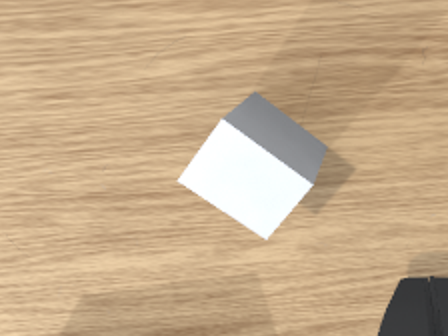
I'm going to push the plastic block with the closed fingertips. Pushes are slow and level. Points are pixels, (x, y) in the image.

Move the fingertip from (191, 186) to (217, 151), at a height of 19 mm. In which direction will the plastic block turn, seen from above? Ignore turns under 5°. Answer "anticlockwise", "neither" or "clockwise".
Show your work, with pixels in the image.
In the image, it goes mostly up.
The center of mass is at (260, 162). Projected to the push's height, it's at (263, 158).
The push's line passes left of the center of mass.
Pushing up, left of the center of mass, turns it clockwise.
Answer: clockwise
